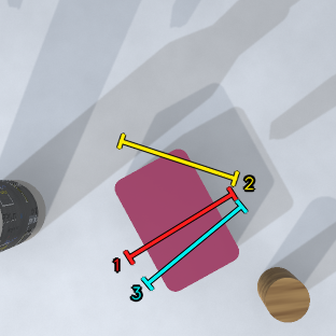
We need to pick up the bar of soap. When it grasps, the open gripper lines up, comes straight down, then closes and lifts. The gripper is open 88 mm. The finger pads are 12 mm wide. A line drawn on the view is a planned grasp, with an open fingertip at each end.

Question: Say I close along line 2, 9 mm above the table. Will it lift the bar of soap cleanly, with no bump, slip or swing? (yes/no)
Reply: no
